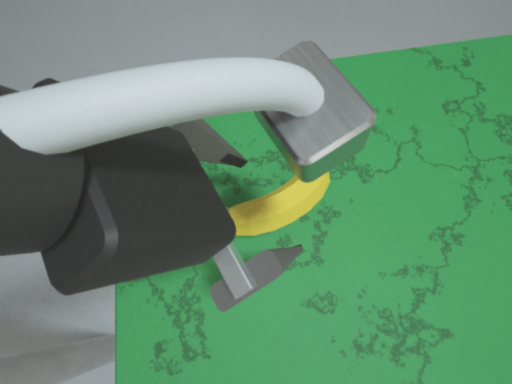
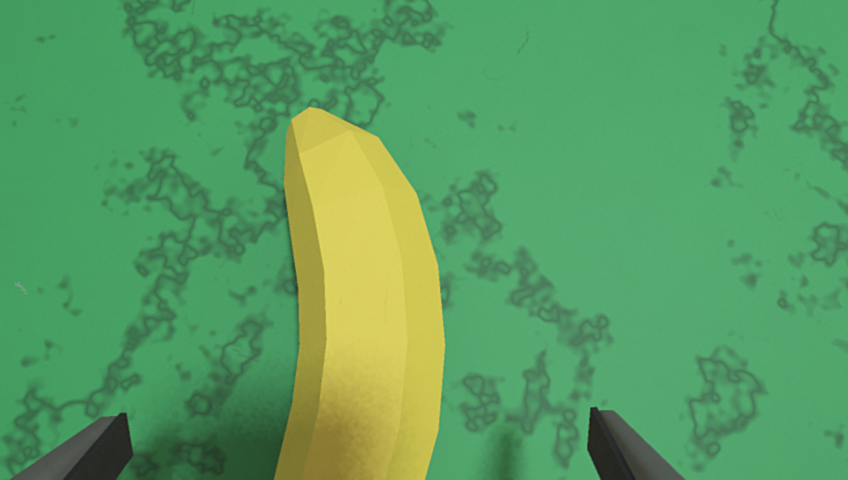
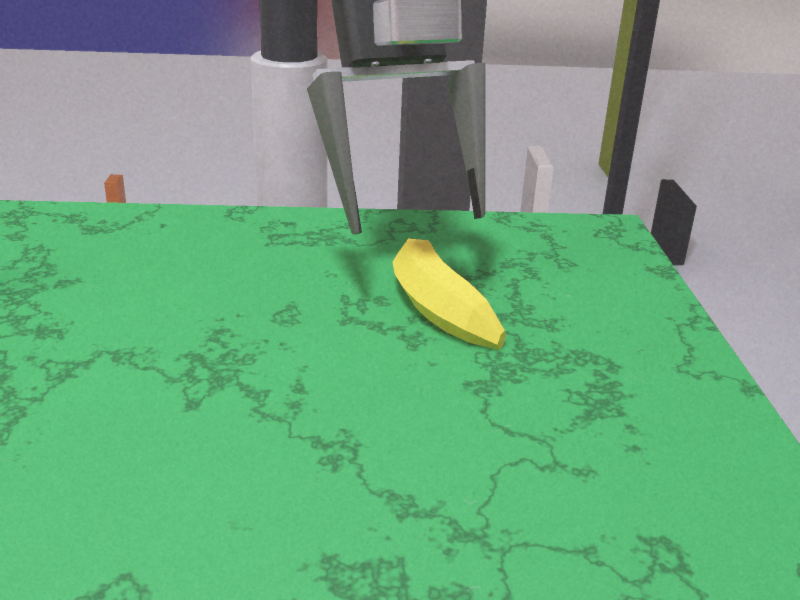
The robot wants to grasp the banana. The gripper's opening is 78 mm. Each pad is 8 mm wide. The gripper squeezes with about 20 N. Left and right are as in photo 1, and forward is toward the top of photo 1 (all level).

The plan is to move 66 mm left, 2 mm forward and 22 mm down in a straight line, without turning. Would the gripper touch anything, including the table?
No
